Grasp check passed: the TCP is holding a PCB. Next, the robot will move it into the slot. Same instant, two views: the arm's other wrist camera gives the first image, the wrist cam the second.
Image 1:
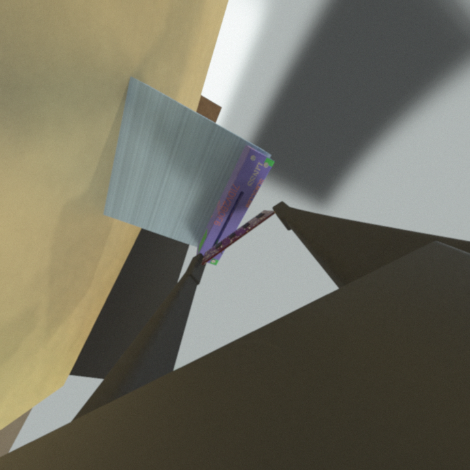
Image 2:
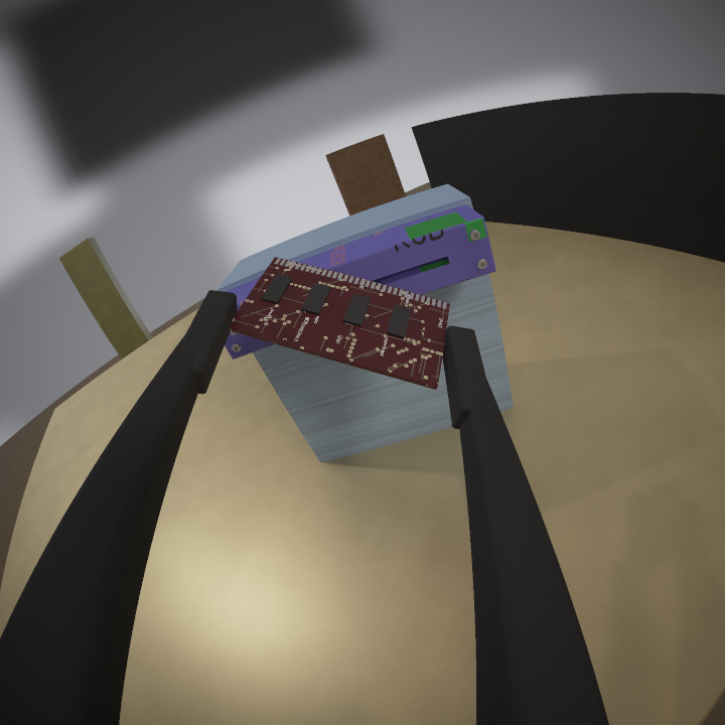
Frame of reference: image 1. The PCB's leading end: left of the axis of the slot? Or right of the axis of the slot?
Right
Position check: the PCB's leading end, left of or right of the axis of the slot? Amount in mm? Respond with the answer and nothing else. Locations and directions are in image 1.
Right, 6.7 mm
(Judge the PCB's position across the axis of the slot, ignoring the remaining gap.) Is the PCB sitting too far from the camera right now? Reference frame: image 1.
Yes
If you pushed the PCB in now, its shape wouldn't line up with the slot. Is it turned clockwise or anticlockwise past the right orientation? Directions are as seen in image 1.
It's turned clockwise past it.
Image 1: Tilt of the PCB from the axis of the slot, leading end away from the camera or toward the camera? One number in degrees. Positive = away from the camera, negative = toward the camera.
+22.5
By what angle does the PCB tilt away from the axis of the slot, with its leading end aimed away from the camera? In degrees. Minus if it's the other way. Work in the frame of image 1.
+22.5
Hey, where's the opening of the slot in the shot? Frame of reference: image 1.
(226, 223)
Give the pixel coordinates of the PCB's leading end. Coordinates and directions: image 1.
(234, 231)
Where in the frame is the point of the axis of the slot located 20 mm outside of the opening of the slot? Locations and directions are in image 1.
(227, 233)
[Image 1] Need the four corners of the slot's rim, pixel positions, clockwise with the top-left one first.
(241, 191), (244, 192), (213, 250), (210, 249)
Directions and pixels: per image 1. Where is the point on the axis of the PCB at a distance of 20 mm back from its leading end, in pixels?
(236, 234)
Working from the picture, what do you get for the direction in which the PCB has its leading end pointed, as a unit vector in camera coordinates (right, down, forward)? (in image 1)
[-0.08, -0.14, 0.99]
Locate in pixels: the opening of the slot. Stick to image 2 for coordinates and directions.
(366, 286)
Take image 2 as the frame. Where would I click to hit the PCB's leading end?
(360, 279)
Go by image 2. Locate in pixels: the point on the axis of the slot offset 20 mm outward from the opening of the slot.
(368, 308)
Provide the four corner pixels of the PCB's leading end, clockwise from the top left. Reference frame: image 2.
(278, 257), (446, 301), (445, 305), (278, 260)
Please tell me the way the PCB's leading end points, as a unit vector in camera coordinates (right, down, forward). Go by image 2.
[0.24, -0.74, 0.62]
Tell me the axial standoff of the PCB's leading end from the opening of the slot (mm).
11.5 mm
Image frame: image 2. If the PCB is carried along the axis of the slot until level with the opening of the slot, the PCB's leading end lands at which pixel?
(359, 268)
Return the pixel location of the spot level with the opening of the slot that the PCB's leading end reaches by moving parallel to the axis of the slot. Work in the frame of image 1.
(233, 226)
